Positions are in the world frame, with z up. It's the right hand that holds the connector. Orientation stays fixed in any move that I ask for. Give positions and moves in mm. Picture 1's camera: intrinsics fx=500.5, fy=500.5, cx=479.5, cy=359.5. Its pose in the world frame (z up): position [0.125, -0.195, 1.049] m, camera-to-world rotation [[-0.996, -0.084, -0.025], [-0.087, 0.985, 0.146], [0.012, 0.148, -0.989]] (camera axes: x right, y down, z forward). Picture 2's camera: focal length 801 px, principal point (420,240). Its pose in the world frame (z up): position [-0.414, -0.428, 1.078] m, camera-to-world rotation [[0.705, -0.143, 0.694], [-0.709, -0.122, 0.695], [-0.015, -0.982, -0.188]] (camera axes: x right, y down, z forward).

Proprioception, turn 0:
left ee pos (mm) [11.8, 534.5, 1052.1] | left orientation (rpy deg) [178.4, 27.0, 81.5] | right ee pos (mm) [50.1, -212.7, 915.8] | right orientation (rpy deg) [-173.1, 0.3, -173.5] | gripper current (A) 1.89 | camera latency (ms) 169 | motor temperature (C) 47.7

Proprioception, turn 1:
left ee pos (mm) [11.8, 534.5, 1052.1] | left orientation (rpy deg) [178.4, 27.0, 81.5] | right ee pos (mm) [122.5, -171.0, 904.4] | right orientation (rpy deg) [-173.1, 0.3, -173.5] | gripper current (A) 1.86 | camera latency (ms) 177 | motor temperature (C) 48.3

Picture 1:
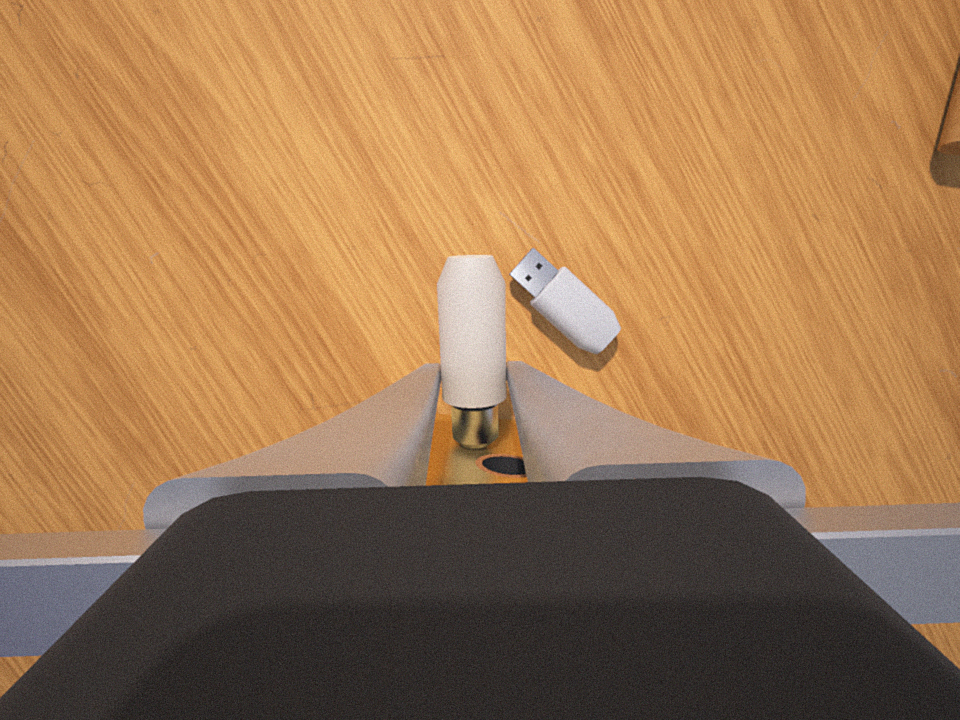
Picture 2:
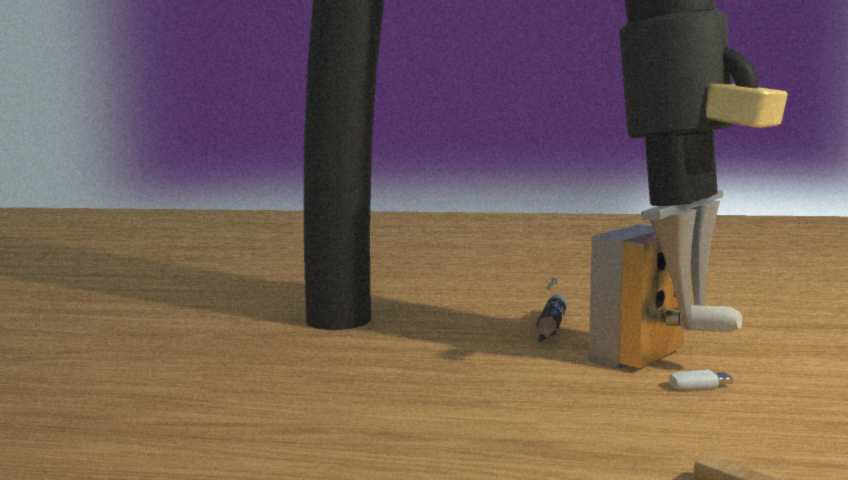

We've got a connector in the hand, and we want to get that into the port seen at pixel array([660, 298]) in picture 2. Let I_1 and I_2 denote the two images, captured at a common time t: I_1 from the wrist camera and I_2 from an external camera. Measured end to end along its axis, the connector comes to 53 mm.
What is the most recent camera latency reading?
177 ms
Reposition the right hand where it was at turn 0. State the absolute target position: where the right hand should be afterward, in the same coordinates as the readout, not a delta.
[50.1, -212.7, 915.8]
